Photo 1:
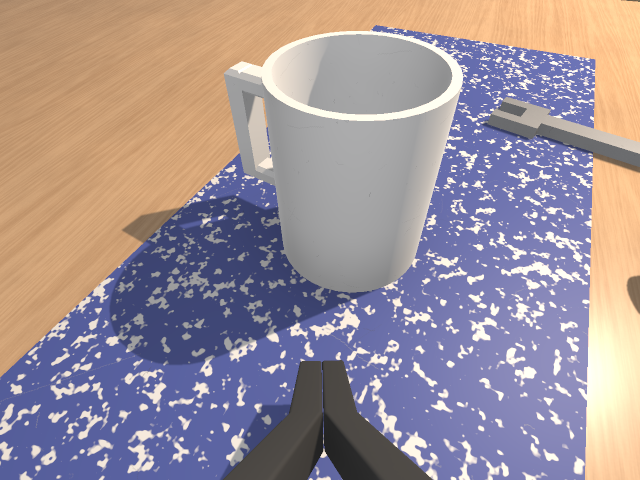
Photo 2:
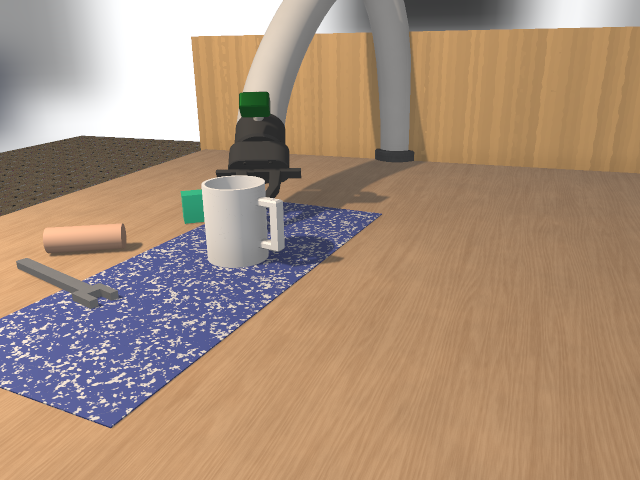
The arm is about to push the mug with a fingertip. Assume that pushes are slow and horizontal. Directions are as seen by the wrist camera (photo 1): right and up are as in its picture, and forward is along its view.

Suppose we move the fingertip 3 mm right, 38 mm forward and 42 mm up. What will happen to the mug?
It slides along with almost no turn.

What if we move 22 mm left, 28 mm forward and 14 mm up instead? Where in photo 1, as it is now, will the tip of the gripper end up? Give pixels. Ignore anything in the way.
(270, 321)

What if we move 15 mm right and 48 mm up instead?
(365, 241)
